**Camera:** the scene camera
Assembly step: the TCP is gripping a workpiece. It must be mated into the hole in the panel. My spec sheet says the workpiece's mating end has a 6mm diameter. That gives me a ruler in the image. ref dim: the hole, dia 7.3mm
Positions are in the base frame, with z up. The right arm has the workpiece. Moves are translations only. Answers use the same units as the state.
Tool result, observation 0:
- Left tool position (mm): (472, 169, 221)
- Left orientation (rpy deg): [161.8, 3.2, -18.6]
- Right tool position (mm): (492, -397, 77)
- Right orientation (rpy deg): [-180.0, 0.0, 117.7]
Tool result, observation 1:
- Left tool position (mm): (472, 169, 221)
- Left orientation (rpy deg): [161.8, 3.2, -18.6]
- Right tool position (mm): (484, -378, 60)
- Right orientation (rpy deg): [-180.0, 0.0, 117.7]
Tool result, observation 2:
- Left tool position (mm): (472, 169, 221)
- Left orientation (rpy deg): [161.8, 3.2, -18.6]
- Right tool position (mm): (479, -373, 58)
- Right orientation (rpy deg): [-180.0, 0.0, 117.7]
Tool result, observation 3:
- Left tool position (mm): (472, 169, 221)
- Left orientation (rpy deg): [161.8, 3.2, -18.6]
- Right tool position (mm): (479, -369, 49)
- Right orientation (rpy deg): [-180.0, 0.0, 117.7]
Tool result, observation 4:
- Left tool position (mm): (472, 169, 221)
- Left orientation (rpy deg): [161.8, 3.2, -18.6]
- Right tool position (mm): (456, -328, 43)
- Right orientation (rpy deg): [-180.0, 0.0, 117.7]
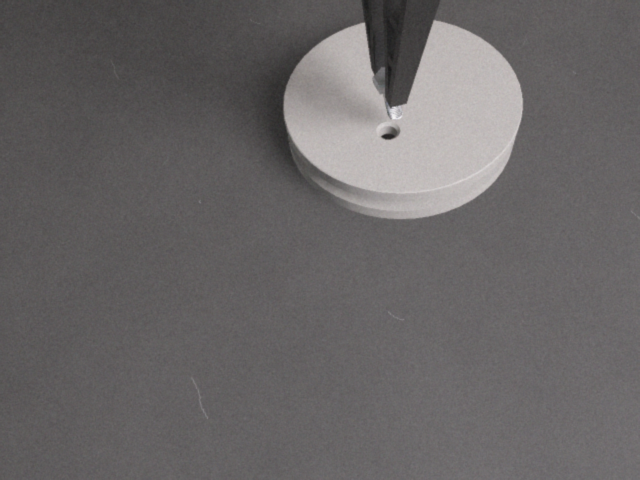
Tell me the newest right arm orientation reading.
[-180.0, 0.0, 117.7]

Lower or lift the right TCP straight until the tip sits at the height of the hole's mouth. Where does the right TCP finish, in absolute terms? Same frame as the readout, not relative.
(456, -328, 35)

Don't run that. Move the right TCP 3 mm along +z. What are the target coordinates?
(456, -328, 46)
